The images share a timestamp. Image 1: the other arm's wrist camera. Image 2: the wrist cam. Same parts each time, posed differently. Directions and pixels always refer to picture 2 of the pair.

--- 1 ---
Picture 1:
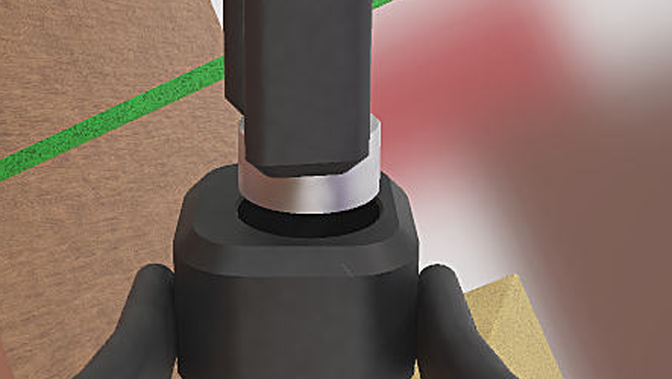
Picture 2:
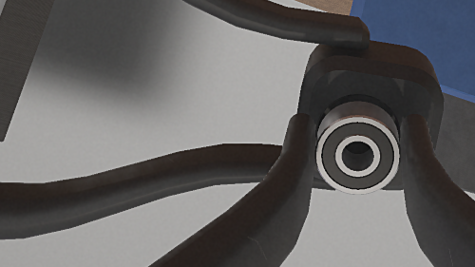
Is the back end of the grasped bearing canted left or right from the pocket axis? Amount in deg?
0°

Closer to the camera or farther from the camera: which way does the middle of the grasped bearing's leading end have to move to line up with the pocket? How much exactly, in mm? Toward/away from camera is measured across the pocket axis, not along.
0 mm

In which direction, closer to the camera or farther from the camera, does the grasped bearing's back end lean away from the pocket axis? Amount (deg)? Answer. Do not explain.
0°
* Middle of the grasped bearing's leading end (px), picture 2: (357, 139)

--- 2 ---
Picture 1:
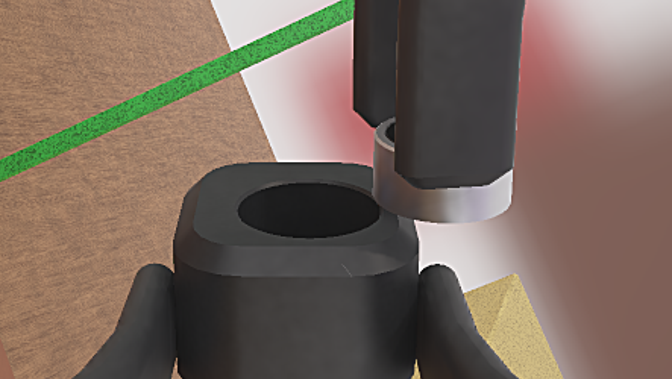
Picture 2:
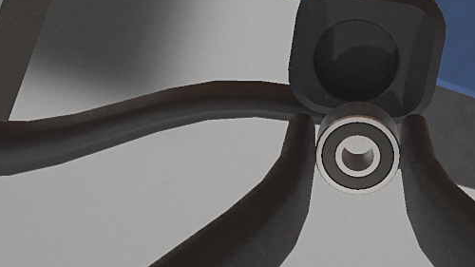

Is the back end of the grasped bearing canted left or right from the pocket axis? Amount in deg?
0°

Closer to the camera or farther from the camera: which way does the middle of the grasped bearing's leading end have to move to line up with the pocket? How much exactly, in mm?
Closer, 16 mm

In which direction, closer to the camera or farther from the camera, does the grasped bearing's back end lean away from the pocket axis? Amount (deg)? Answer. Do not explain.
0°
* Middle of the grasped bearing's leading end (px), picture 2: (357, 139)

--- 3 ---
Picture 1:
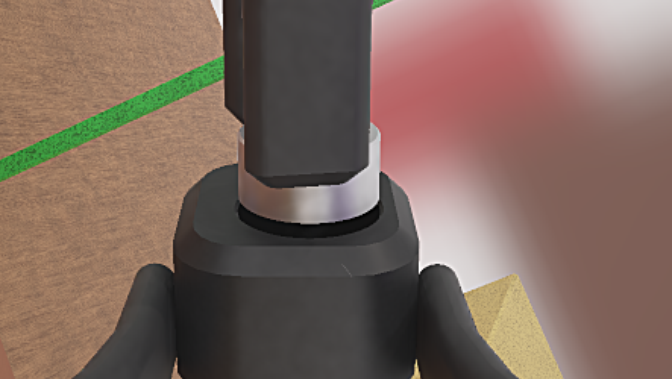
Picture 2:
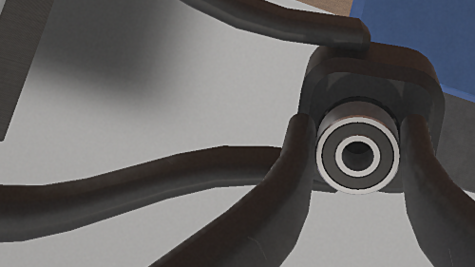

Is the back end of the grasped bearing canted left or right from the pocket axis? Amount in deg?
0°

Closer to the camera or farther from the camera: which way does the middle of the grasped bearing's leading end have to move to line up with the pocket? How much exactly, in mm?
0 mm

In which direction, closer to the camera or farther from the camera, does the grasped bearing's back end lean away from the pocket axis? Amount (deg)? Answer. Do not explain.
0°
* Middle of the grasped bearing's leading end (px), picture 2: (357, 139)

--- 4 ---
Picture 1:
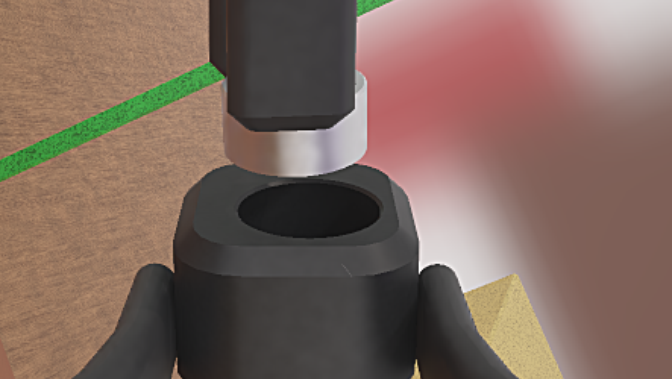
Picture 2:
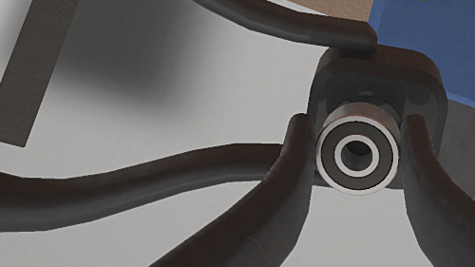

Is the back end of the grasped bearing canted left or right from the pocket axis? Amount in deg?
Left, 4°

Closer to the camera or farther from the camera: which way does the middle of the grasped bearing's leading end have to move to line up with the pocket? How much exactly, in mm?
Farther, 2 mm

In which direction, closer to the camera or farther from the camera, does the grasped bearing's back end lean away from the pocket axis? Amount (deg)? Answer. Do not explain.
Closer, 2°
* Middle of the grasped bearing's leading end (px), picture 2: (360, 141)

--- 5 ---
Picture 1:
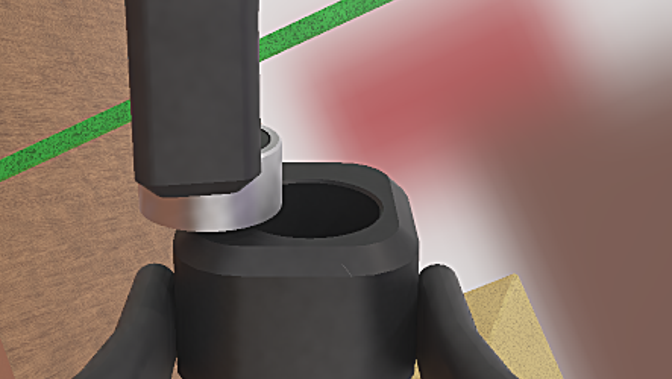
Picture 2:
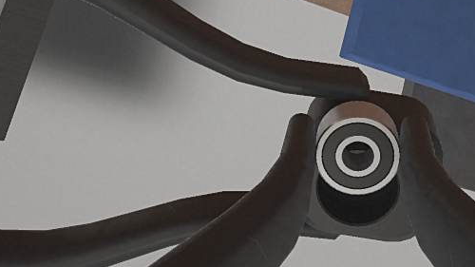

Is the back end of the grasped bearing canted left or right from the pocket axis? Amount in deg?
Right, 1°

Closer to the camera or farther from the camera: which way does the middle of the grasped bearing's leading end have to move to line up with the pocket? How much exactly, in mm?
Farther, 11 mm

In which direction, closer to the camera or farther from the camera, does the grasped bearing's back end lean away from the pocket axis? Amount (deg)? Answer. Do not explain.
Farther, 1°
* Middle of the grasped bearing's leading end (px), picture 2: (357, 139)
